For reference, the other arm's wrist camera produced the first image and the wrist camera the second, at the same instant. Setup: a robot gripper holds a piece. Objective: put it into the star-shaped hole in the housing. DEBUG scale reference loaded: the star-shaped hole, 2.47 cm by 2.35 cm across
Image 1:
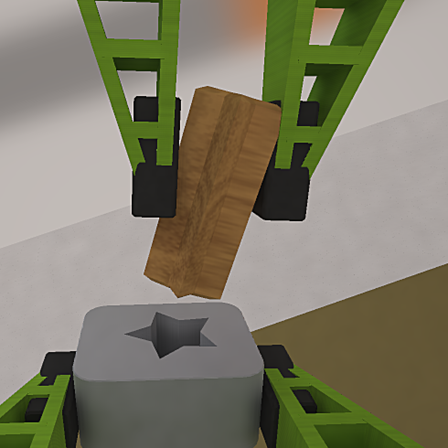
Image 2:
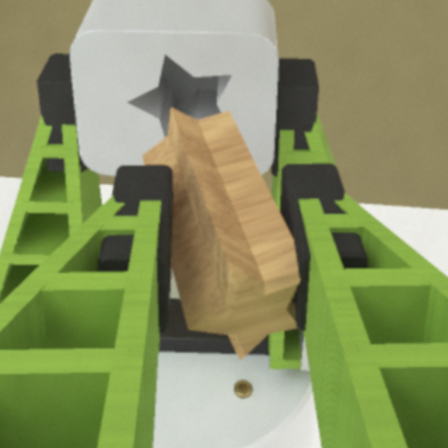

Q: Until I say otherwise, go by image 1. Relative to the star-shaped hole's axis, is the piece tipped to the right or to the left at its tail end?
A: Right
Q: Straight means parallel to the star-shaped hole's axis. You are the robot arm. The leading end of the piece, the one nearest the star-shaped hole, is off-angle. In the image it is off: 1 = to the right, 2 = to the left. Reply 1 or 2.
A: 2
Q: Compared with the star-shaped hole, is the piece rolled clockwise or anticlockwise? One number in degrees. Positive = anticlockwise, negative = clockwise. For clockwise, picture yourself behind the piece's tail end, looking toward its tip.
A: +6
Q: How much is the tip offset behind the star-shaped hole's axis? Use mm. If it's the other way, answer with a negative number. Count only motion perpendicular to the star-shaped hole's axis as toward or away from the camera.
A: 0
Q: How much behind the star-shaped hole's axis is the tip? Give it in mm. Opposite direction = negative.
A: 0
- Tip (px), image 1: (181, 286)
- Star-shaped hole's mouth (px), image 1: (173, 332)
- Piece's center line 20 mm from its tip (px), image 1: (205, 211)
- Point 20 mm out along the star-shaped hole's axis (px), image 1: (172, 261)
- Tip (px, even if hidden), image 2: (190, 140)
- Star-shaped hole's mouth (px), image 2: (184, 103)
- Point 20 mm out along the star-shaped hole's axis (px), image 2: (176, 157)
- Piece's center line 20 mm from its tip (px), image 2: (214, 203)
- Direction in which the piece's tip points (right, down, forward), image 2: [-0.25, -0.45, 0.86]
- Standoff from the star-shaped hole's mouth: 13 mm
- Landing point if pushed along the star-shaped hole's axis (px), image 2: (194, 105)
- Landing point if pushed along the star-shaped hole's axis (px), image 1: (181, 333)
